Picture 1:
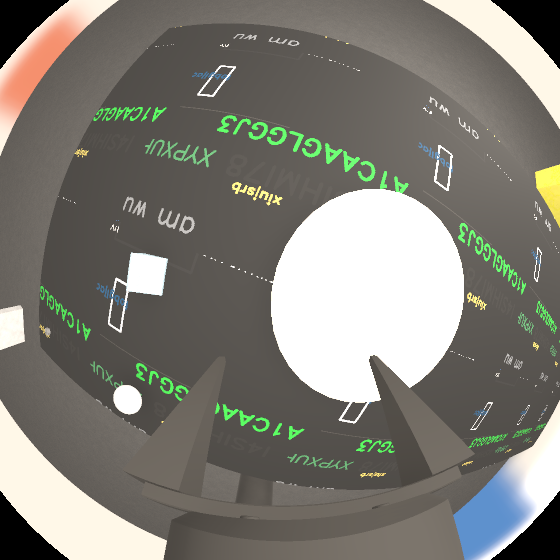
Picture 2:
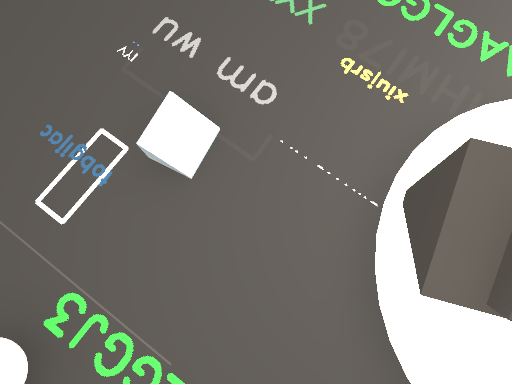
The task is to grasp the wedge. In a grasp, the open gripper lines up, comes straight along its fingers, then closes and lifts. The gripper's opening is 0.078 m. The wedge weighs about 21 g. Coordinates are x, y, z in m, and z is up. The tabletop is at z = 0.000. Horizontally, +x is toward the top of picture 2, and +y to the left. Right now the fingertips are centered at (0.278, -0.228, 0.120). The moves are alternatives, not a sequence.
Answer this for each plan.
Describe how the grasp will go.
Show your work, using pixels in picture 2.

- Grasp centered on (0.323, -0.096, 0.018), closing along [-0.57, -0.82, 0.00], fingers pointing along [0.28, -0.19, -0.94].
Open fingertips: (149, 149) and (244, 214)
Their height above the table: 0.018 m
Way in: a finger hits the wedge at (141, 146).
Answer: A finger hits the wedge on the way in.

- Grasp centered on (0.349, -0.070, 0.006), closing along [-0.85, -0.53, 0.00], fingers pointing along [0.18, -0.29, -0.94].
Open fingertips: (137, 108) and (189, 197)
Their height above the table: 0.006 m
Way in: clear.
The fingers overlap it by 0.023 m from their tips.
They meet a corner or a slope.
That's too steep for friction to hold.
Answer: It slips out as the fingers close.
